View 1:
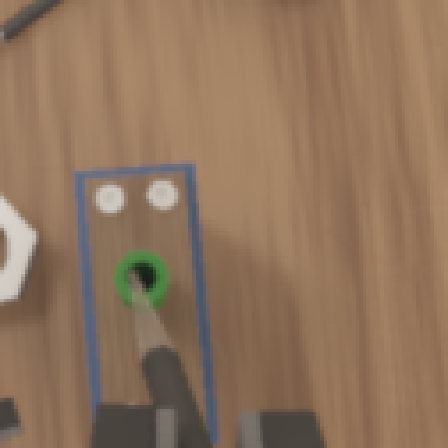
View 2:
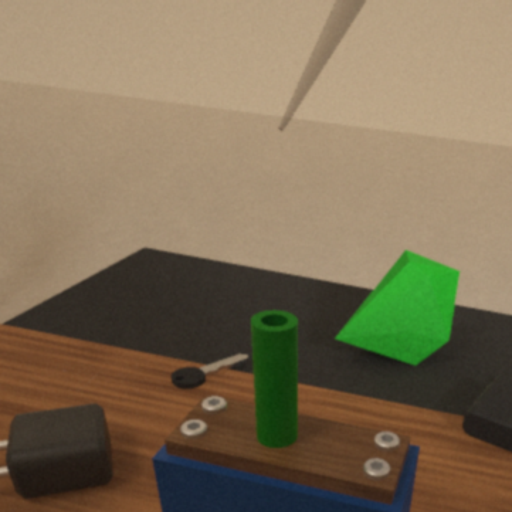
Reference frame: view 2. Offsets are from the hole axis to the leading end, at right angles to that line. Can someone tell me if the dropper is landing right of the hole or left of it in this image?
It's landing right of it.

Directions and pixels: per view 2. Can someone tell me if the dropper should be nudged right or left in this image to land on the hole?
It should be nudged left.

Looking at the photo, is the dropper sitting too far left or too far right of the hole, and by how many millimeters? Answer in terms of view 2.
Too far right, 2 mm

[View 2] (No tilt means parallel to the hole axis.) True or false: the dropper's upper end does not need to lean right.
true

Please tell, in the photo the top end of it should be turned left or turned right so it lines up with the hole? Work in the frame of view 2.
left

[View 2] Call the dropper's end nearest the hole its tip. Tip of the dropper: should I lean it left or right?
Right.

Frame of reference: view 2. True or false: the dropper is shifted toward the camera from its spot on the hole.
True

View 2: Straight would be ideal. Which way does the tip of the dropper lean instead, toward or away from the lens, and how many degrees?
Away from the lens, 5.4°

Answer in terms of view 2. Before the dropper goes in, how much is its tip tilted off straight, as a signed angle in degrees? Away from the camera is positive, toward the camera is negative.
+5.4°

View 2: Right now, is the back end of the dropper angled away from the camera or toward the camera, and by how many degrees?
Toward the camera, 5.4 degrees
